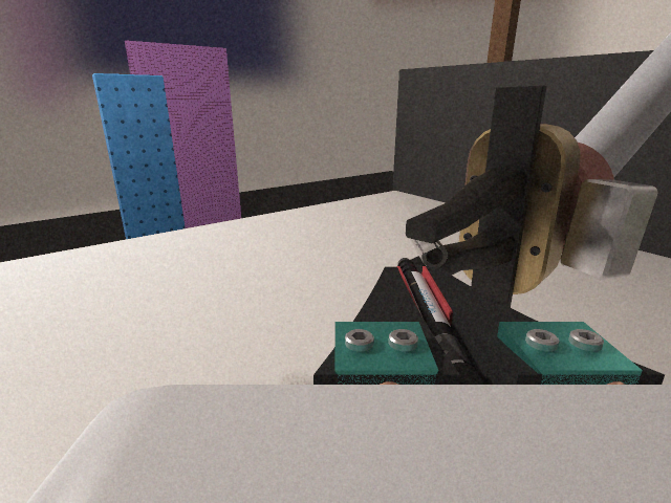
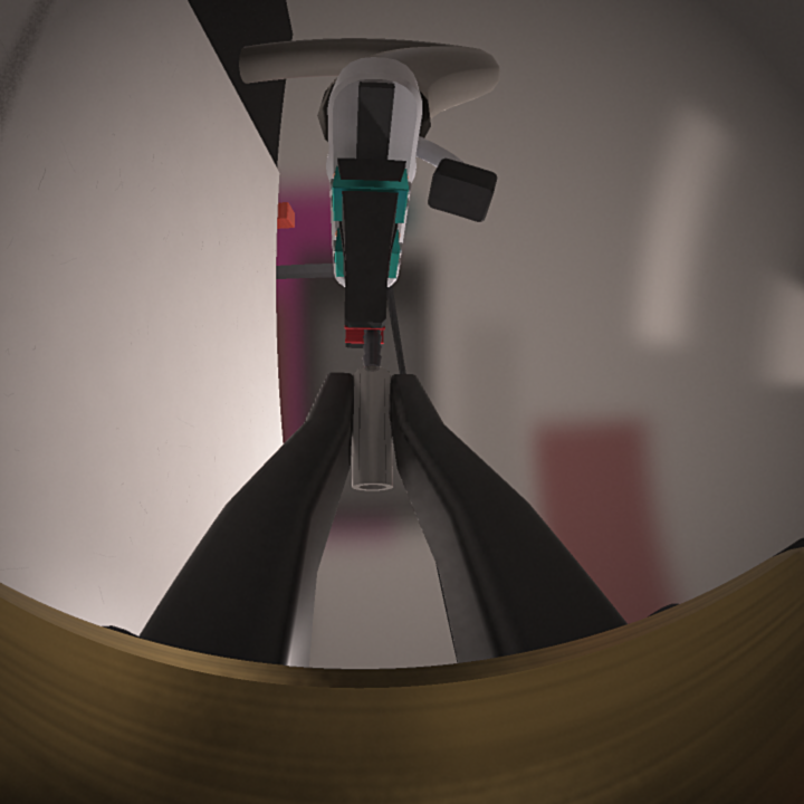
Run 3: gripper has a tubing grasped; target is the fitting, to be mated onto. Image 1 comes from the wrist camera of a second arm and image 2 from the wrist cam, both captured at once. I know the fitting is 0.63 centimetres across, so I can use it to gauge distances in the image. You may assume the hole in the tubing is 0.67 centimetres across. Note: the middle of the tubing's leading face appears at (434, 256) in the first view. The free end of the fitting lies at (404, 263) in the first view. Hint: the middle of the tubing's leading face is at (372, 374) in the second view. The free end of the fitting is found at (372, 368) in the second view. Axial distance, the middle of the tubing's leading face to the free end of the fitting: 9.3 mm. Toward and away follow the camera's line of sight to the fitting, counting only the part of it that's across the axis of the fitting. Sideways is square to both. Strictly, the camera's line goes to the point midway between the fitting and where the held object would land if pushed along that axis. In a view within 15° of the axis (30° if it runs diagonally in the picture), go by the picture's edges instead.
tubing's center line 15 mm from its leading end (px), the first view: (426, 244)
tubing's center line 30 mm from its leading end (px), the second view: (372, 483)
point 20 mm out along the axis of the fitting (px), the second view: (371, 427)
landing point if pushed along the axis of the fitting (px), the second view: (372, 345)
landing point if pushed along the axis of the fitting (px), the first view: (440, 265)
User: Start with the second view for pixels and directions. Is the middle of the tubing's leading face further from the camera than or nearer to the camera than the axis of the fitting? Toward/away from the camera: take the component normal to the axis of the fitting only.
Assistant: nearer
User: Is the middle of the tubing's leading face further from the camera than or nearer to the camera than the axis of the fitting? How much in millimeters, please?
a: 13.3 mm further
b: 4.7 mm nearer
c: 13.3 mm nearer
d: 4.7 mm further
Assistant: c
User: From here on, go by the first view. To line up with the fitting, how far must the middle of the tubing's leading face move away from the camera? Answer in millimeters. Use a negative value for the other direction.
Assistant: -7.4
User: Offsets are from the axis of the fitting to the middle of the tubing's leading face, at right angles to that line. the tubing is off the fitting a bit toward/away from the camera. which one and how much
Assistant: away, 7.4 mm
